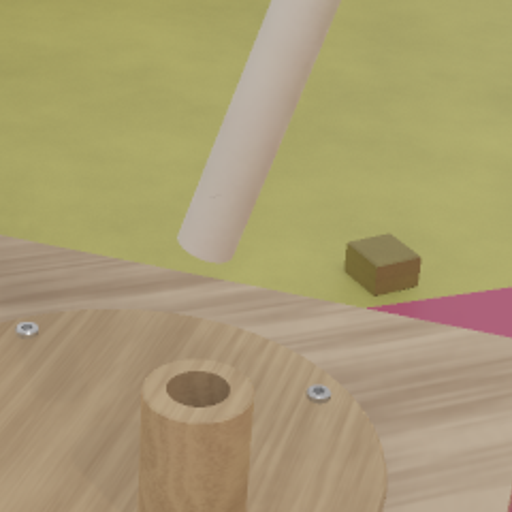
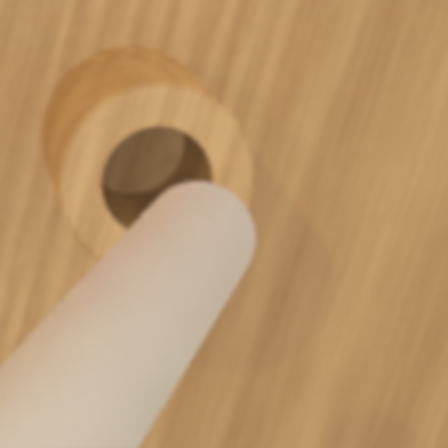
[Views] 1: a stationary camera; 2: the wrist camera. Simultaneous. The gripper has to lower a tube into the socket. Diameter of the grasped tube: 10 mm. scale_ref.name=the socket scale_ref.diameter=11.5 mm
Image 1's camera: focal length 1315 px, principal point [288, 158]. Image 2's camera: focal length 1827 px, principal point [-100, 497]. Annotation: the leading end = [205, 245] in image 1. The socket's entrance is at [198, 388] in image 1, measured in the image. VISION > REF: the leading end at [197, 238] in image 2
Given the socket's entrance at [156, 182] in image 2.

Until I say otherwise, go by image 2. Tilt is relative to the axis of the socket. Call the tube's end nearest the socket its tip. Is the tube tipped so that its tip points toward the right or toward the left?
Its tip points toward the right.

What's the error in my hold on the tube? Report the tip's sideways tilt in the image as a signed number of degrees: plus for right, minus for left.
17°

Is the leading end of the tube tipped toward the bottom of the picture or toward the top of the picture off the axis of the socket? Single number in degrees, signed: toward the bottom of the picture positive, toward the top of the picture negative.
0

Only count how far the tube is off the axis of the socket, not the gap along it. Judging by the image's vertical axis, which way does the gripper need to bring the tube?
Down
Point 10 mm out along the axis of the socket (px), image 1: [200, 340]
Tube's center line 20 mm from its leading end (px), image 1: [246, 145]
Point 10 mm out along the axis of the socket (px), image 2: [169, 202]
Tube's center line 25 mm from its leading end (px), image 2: [145, 307]
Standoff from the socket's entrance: 29.2 mm
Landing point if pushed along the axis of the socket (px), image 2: [157, 174]
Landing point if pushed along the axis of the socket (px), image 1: [197, 391]
